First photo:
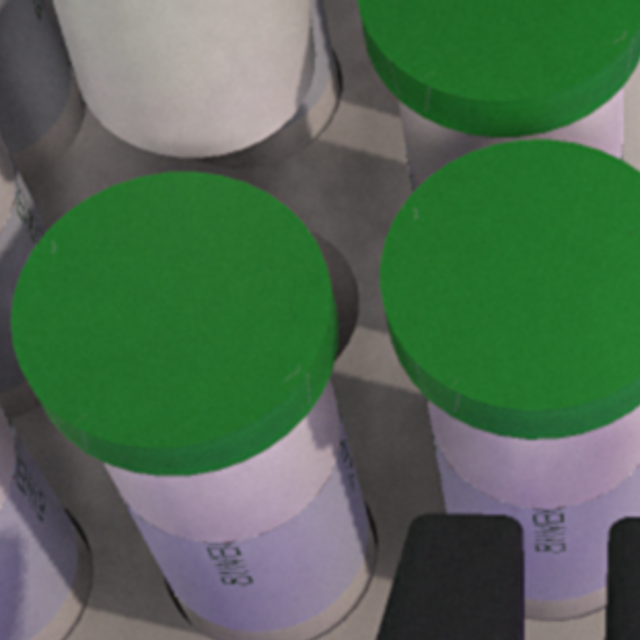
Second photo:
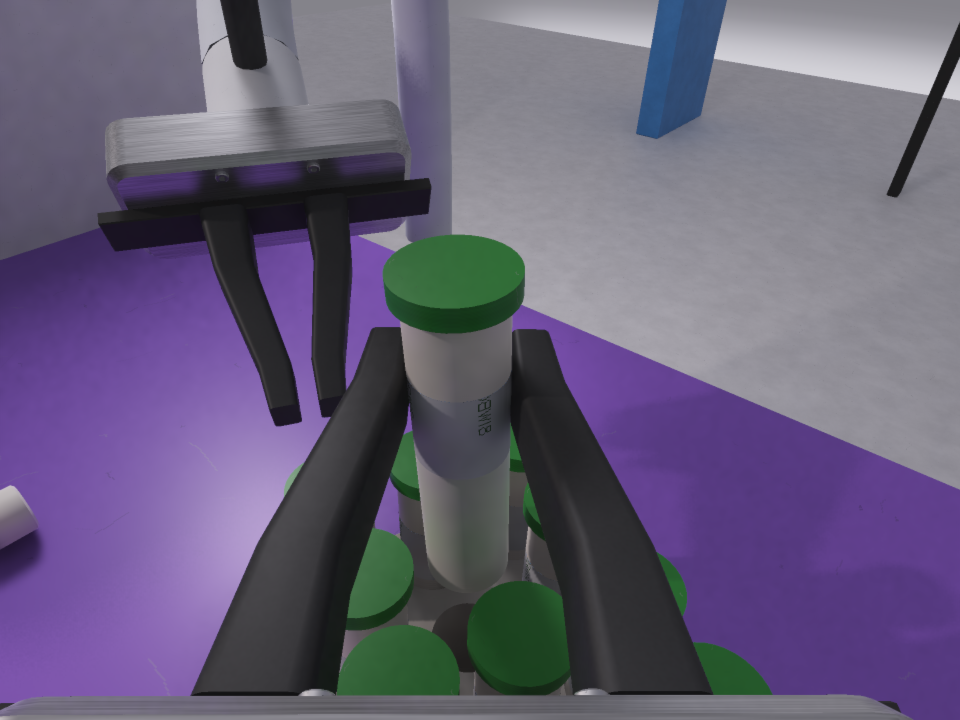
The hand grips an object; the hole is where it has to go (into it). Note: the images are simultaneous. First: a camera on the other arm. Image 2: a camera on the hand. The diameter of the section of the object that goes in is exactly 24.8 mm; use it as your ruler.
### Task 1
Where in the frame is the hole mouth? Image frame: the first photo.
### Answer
(257, 307)
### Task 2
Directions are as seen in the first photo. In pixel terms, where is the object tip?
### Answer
(197, 66)
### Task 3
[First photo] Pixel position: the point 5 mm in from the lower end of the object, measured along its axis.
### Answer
(191, 34)
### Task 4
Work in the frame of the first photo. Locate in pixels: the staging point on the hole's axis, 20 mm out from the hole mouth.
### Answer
(228, 219)
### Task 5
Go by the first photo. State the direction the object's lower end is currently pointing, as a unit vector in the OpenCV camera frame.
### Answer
[-0.07, 0.39, 0.92]
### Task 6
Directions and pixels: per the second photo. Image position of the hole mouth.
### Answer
(468, 636)
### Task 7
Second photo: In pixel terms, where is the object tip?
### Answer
(467, 558)
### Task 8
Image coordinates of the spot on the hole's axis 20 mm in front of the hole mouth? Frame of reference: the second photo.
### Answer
(469, 603)
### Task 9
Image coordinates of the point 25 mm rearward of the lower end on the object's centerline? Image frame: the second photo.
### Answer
(465, 506)
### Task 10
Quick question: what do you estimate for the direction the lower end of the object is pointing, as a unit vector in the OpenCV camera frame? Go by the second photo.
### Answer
[0.02, 0.78, 0.63]
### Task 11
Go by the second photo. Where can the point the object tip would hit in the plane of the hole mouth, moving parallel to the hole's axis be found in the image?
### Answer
(465, 640)
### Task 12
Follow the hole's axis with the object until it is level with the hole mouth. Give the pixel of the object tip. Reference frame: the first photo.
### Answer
(269, 298)
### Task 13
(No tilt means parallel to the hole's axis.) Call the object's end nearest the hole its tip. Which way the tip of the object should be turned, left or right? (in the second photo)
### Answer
It should be turned to the left.
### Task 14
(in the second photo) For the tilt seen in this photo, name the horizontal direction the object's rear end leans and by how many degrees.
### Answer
Left, 3°
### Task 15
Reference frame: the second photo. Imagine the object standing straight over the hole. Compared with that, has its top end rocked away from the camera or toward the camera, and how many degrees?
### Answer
Toward the camera, 2 degrees.
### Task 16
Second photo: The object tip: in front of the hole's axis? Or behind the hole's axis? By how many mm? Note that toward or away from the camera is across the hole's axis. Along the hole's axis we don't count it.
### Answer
1.7 mm in front
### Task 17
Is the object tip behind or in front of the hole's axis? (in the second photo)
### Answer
In front
